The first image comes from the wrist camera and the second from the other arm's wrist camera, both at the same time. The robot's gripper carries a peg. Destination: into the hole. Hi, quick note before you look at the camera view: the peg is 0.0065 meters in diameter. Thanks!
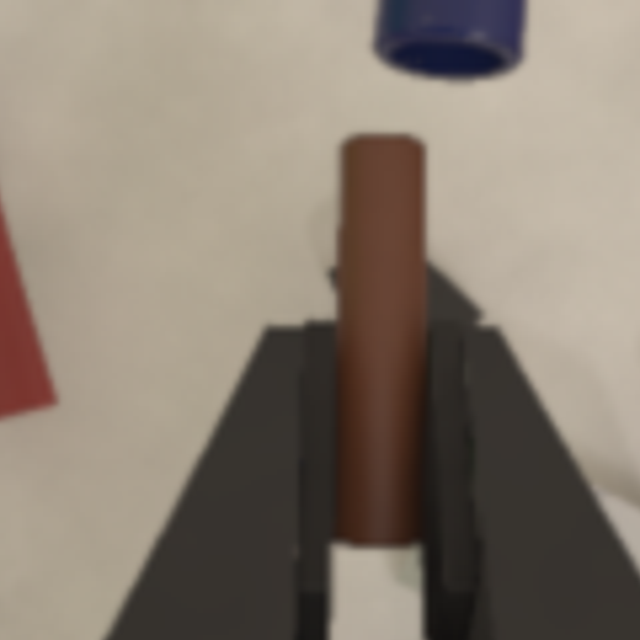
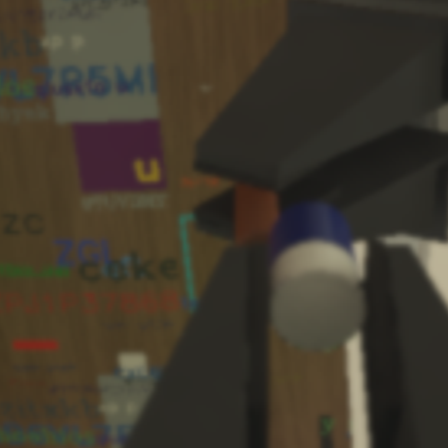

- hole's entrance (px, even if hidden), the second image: [310, 238]
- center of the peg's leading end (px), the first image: [382, 140]
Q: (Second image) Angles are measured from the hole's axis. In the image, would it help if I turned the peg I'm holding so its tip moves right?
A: No
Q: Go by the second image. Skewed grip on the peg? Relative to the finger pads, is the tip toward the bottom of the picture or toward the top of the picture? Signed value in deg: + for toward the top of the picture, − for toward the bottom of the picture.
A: 0
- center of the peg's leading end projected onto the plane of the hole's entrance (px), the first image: [388, 83]
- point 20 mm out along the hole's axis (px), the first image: [424, 332]
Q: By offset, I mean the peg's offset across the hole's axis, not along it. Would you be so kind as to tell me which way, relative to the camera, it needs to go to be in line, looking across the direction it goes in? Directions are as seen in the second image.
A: Toward the camera
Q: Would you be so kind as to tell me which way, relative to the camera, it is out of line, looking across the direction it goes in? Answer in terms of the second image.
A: Away from the camera
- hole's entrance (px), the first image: [447, 59]
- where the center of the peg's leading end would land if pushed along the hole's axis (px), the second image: [258, 263]
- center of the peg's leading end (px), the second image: [259, 251]
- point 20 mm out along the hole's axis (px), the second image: [305, 193]
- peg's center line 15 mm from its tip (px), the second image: [256, 209]
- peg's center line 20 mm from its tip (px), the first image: [379, 404]
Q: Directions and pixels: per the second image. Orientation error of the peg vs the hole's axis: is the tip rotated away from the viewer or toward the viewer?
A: away
